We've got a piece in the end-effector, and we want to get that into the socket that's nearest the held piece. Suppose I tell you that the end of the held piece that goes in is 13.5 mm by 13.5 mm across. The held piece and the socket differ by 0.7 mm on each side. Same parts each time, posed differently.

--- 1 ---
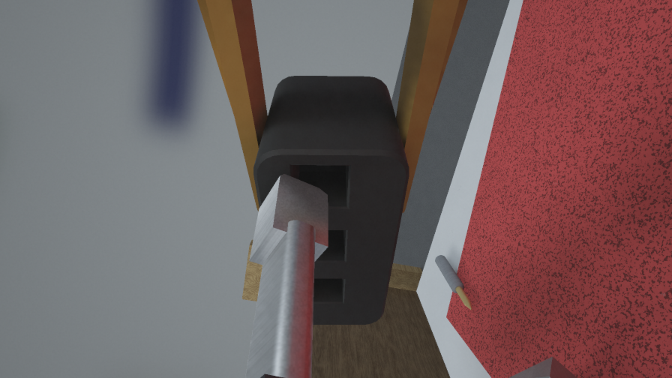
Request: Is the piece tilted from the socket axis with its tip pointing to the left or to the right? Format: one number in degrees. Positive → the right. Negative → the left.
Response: -1
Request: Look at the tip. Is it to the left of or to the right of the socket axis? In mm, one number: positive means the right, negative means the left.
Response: -7
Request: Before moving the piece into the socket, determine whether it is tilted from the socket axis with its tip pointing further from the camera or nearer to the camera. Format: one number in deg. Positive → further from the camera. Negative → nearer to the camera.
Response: -2
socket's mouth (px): [320, 188]
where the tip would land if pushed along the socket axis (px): [294, 186]

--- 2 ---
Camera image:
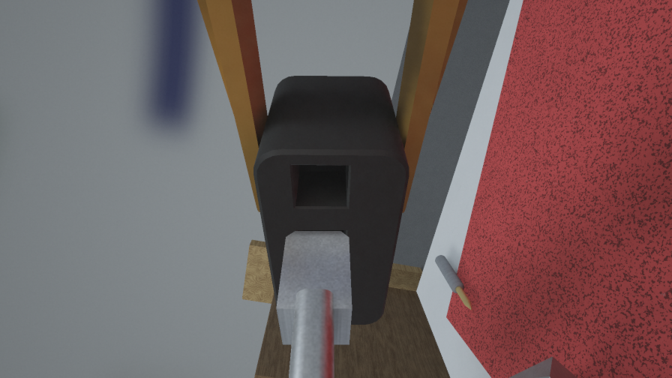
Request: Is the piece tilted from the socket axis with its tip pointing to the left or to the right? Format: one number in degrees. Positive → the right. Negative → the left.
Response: 0
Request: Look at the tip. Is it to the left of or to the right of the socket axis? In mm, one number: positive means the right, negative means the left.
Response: 0
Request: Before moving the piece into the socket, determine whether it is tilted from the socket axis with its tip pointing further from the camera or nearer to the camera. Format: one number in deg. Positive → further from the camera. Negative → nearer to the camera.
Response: 0
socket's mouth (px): [320, 188]
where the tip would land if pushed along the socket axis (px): [320, 188]

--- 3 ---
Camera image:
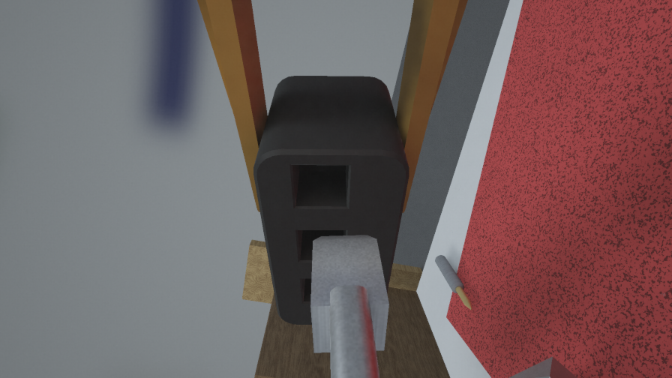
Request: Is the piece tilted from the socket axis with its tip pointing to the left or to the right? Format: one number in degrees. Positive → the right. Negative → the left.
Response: -1
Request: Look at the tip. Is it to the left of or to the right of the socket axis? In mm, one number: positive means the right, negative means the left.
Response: 6
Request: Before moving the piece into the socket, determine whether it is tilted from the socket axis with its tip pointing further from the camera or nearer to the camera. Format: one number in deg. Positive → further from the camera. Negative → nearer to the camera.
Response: 8
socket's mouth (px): [320, 188]
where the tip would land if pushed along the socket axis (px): [342, 188]
